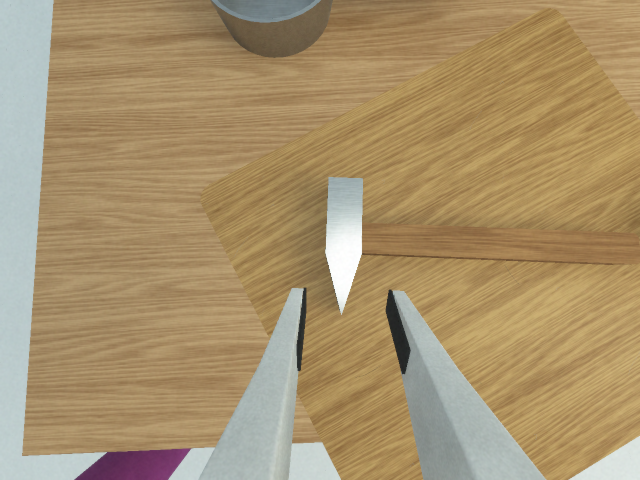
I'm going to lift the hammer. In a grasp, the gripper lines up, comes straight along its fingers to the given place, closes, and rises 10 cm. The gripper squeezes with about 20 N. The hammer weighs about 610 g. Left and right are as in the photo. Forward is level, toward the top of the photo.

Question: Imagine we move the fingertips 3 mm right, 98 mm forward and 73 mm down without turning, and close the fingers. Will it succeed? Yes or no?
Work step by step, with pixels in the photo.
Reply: Open fingertips: (317, 162) and (366, 163)
Their height above the table: 39 mm
Way in: clear.
Between the pads: nothing. They close 11 mm to the side of it.
Answer: No

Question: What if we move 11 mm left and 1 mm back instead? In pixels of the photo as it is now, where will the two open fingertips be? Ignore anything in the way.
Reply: (283, 300) and (363, 302)

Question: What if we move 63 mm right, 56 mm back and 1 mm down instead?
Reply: (441, 420) and (526, 423)

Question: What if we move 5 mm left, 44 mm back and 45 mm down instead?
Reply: (302, 363) and (364, 364)

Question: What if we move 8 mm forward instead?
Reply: (305, 280) and (385, 282)

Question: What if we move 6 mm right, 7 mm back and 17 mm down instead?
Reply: (318, 308) and (390, 310)

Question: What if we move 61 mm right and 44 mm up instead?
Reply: (485, 310) and (606, 313)

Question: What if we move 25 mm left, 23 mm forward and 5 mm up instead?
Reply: (254, 250) and (335, 252)

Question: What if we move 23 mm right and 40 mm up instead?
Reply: (366, 308) and (481, 311)
